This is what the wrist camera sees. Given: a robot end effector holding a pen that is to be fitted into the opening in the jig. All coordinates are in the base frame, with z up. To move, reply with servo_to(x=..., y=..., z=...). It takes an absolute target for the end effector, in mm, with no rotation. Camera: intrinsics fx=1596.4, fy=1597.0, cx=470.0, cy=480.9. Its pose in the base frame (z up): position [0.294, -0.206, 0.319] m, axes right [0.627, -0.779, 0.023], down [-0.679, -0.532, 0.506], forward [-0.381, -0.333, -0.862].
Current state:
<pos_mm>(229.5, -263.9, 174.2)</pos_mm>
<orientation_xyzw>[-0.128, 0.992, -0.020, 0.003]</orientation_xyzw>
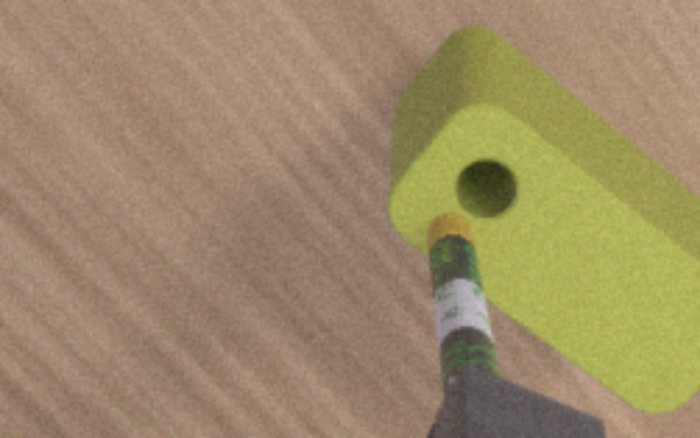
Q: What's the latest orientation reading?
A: [-0.128, 0.992, -0.020, 0.003]
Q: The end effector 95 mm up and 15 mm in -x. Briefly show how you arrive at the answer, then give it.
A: Now at (229.5, -263.9, 174.2)
Move by (-15.0, 0.0, 95.0)
x: 229.5 - 15.0 = 214.5
y: -263.9 + 0.0 = -263.9
z: 174.2 + 95.0 = 269.2
Answer: servo_to(x=214.5, y=-263.9, z=269.2)
